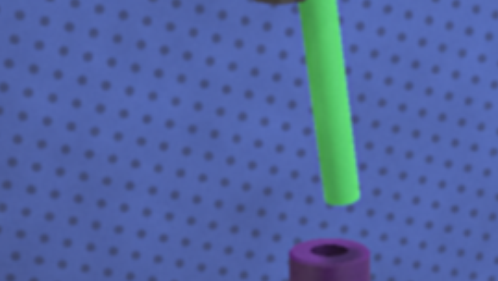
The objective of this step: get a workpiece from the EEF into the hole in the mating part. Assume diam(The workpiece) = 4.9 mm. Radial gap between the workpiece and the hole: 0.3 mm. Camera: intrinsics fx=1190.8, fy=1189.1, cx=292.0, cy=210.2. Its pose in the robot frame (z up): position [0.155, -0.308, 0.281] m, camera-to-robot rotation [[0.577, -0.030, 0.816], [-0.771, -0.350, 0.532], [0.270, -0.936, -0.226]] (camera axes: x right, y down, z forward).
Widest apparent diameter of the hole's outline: 39 px
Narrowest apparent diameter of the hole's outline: 13 px
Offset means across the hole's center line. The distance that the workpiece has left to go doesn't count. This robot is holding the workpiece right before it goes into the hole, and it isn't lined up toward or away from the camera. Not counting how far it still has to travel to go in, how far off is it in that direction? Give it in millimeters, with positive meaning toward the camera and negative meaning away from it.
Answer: -1.9 mm
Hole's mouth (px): (329,250)
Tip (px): (342,197)
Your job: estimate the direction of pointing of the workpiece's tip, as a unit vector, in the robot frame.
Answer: [0.38, -0.20, -0.90]
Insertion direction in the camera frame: [0.02, 0.96, 0.29]
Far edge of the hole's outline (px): (329,244)
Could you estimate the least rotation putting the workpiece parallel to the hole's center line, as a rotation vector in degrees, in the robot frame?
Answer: [1, 9, -2]
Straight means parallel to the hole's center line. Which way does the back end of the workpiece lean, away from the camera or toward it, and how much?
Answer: Toward the camera, 7 degrees.
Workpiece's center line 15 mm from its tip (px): (329,97)
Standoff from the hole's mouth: 7.1 mm
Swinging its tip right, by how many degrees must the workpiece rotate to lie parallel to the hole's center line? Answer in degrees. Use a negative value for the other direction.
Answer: -6
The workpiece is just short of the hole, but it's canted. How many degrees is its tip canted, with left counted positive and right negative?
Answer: -6°
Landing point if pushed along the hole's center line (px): (342,245)
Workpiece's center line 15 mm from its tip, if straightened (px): (341,92)
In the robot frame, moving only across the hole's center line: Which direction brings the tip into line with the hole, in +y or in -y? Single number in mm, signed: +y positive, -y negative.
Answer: +0.3
